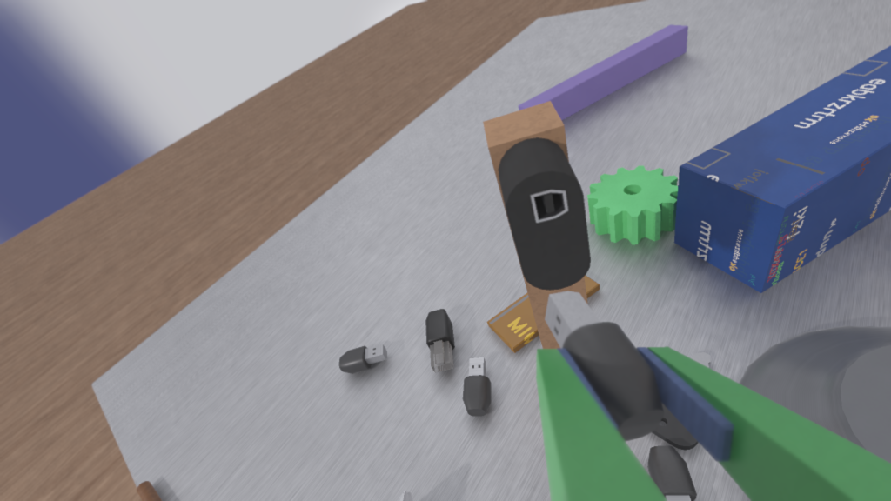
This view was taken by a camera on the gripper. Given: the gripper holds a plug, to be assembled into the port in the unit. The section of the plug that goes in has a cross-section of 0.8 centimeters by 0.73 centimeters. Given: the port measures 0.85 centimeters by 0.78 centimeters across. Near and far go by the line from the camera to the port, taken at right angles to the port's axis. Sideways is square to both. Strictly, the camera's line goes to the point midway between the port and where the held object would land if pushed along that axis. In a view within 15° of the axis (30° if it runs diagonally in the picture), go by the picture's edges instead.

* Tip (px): (561, 303)
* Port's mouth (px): (549, 205)
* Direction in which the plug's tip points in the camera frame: [-0.20, -0.58, 0.79]
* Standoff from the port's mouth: 32.5 mm
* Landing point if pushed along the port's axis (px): (535, 218)
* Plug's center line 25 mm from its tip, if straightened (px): (594, 410)

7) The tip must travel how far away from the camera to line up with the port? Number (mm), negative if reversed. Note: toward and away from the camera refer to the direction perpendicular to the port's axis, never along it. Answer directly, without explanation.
-2.8

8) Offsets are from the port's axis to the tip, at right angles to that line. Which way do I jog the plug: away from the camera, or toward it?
toward

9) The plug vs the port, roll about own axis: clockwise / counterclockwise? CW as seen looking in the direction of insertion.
Clockwise

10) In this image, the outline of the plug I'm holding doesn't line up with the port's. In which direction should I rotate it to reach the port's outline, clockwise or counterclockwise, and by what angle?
Counterclockwise, 16.4°.

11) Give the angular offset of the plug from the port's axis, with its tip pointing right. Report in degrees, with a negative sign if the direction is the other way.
-12.4

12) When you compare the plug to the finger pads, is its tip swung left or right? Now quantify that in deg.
Left, 12.0°
